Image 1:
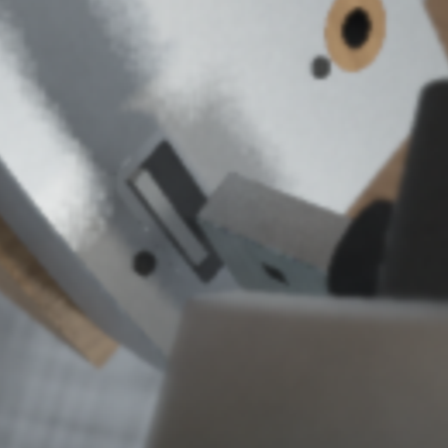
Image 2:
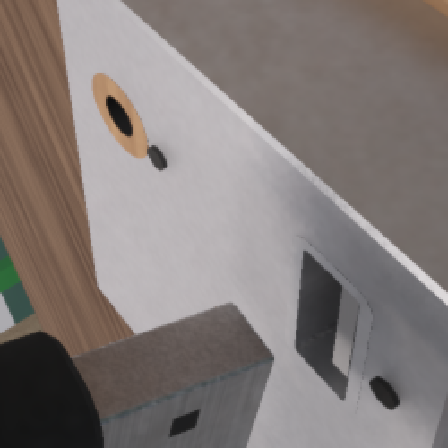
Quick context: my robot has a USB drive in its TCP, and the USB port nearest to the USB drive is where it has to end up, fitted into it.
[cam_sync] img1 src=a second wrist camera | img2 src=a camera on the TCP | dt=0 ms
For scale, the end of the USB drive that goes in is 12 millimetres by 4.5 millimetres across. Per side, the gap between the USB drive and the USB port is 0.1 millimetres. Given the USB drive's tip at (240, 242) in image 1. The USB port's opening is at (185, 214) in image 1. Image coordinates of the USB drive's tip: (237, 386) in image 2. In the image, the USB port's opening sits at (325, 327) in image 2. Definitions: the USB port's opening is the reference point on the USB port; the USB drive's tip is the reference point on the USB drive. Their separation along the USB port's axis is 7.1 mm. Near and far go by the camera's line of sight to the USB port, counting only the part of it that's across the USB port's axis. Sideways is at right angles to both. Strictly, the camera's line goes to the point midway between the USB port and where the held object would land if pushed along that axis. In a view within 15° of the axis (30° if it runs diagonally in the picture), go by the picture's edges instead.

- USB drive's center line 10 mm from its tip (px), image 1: (354, 290)
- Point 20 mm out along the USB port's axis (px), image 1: (367, 296)
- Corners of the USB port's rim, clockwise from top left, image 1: (165, 136), (241, 244), (205, 287), (123, 180)
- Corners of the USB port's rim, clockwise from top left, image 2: (304, 247), (361, 302), (345, 402), (294, 348)
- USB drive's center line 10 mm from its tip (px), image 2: (96, 439)
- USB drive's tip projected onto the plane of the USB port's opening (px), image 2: (326, 329)
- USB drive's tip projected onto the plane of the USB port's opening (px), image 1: (184, 215)

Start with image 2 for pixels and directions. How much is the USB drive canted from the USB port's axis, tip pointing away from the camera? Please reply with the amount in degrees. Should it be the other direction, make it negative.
9

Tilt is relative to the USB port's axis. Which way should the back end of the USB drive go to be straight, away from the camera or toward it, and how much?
Away from the camera, 9 degrees.

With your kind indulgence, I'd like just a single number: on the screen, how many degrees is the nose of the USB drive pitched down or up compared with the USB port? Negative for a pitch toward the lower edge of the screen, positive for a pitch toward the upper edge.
-10°

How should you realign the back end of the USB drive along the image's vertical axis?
Tilt it down
